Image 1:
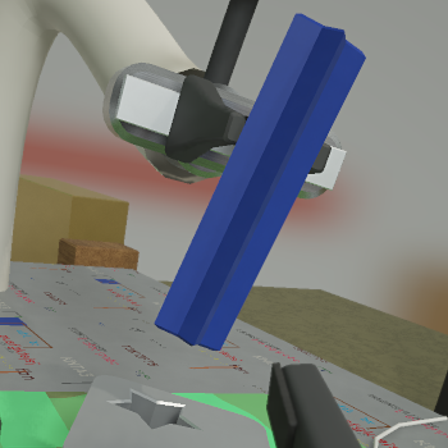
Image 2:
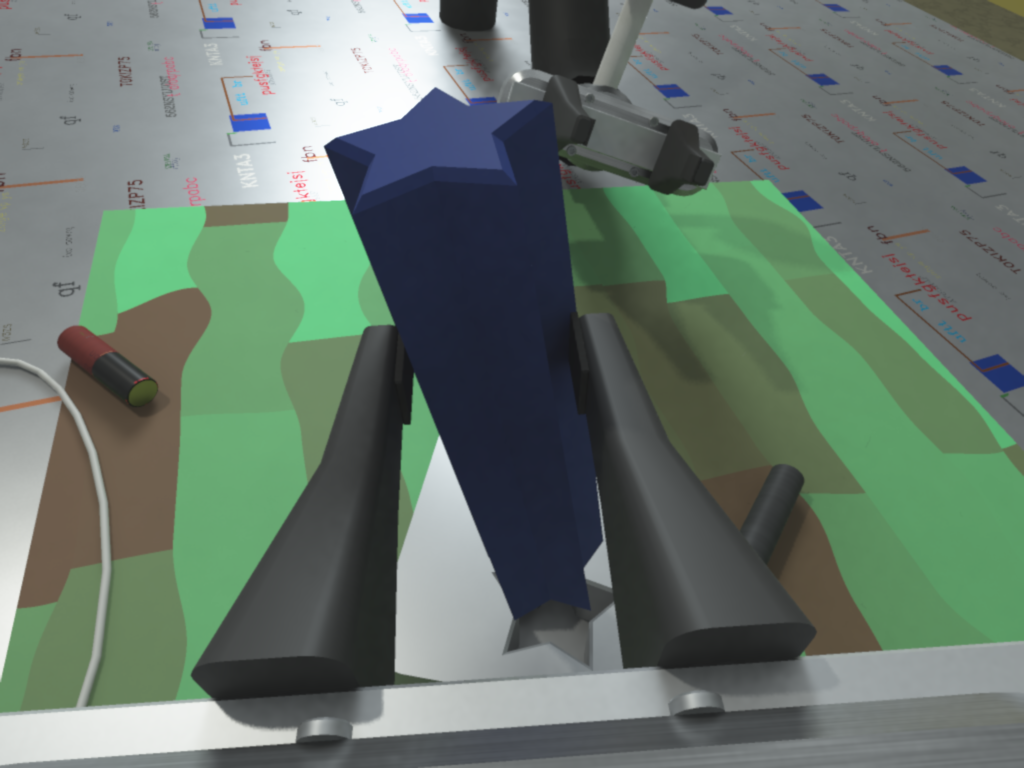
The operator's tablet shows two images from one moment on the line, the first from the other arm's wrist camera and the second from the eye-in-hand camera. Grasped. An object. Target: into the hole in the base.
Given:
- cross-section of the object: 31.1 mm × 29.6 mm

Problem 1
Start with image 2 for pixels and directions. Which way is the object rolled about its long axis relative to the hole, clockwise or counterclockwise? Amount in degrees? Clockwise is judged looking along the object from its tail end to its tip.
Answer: Counterclockwise, 14°
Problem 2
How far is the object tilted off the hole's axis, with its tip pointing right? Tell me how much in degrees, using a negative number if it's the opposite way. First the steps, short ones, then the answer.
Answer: Tip at [547, 568]
50 mm back along its center line: [519, 459]
If it were straight, that would be at [553, 451]
The difference has a component of 33.3 px left
At about 4.84 px/mm, that's 33.3 / 4.84 = 6.9 mm
Its tail end leans asin(6.9 / 50) = 8° that way, so its tip points right
Answer: 8
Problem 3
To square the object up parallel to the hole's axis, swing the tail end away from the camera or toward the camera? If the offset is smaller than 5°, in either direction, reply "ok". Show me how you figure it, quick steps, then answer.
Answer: Tip at [547, 568]
50 mm back along its center line: [519, 459]
If it were straight, that would be at [553, 451]
The difference has a component of 8.7 px toward the camera
At about 3.87 px/mm, that's 8.7 / 3.87 = 2.2 mm
Its tail end leans asin(2.2 / 50) = 3° that way, so its tip points away from the camera
Answer: ok
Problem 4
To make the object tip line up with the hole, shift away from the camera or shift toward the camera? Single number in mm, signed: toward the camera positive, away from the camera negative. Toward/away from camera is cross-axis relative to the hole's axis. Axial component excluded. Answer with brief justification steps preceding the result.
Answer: Image 2: tip at [547, 568], hole at [555, 603]
Image 1: tip at [183, 336], hole at [155, 410]
Let g be the gap along the axis, d the offset away from image 2's camera, and s the offset to the right in image 2
s ≈ -2.7 mm
In image 2 it looks 8.6 mm out along the axis: 0.42 g + 0.91 d + 0.01 s = 8.6
In image 1 it looks 33.0 mm out along the axis: 0.94 g - 0.34 d - 0.04 s = 33.0
Solving: g = 32.9 mm, d = -5.7 mm
Answer: -5.7
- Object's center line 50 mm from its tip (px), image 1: [237, 222]
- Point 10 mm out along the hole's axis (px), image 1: [162, 389]
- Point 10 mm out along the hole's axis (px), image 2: [556, 588]
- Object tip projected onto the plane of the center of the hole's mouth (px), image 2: [545, 621]
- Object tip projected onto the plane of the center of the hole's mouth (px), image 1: [161, 406]
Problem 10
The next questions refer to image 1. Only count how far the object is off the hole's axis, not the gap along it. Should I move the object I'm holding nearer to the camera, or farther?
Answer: I should move it nearer.
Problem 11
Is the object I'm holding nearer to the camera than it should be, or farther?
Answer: It's farther than it should be.
